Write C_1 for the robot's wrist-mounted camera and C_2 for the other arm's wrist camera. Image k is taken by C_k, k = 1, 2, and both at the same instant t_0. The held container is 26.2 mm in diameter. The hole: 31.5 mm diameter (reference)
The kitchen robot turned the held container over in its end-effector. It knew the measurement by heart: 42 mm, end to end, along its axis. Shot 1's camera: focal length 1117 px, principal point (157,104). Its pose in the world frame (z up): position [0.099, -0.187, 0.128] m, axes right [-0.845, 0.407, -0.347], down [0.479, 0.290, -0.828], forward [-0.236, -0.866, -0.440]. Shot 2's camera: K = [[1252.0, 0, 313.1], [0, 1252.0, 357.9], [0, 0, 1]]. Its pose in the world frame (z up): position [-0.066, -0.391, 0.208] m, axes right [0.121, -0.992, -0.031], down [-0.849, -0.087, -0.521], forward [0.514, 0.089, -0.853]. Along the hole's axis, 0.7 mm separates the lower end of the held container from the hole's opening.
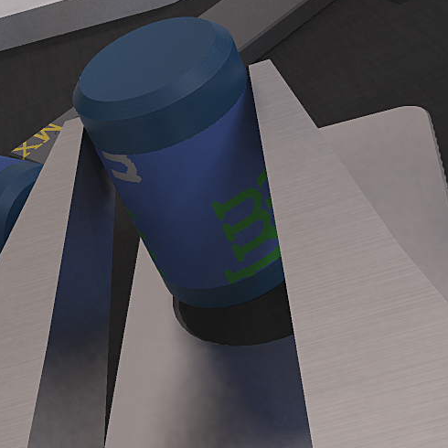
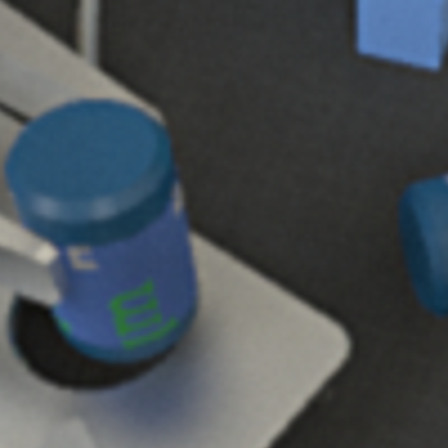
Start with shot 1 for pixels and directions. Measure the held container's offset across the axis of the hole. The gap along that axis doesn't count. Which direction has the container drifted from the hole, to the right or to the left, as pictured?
It has drifted to the left.
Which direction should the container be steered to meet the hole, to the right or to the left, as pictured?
It should be steered to the right.
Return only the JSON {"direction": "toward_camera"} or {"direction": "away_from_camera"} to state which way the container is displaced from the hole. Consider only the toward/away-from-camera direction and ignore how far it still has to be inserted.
{"direction": "away_from_camera"}
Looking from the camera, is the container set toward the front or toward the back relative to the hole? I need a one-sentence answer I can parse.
It is set toward the back.
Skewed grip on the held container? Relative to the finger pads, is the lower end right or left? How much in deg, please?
3 degrees right
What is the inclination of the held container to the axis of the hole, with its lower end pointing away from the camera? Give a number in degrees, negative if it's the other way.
+2
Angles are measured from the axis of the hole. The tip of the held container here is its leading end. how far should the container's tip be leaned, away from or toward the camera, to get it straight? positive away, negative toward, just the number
-2°
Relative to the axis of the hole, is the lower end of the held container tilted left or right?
right
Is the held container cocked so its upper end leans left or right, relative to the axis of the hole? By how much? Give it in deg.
2 degrees left
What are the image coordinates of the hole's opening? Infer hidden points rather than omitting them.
(267,274)
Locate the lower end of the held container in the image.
(240,260)
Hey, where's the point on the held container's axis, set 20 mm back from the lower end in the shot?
(197,168)
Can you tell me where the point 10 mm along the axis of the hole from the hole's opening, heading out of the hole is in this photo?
(248,226)
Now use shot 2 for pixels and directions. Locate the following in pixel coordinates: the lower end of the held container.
(130,307)
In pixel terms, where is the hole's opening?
(96,314)
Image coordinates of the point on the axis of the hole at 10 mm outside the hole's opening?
(86,282)
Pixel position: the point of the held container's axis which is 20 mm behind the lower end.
(110,237)
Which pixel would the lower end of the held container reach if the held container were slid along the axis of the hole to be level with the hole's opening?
(131,309)
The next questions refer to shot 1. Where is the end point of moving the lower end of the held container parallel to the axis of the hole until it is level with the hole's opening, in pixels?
(241,263)
